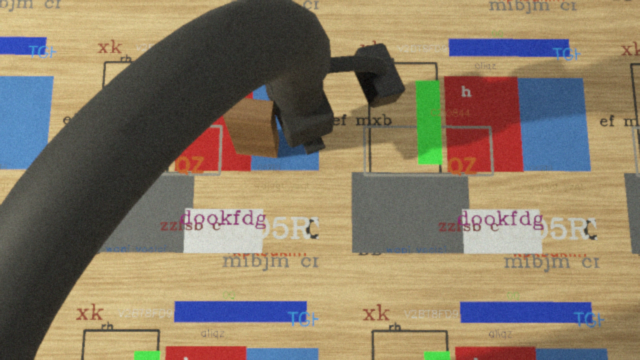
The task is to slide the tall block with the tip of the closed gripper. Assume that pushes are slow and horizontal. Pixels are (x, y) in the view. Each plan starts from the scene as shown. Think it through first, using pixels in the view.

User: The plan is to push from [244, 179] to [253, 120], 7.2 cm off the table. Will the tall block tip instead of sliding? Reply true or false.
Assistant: Center of mass: [253, 129]
The push is 7.2 cm up, and the edge of the base is 1.0 cm past the center of mass.
Tipping takes table friction over about 0.1, and most tables have more.
Answer: true

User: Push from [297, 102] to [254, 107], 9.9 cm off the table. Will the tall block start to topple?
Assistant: Center of mass: [253, 129]
The push is 9.9 cm up, and the edge of the base is 2.3 cm past the center of mass.
Tipping takes table friction over about 0.2, and most tables have more.
Answer: Yes.
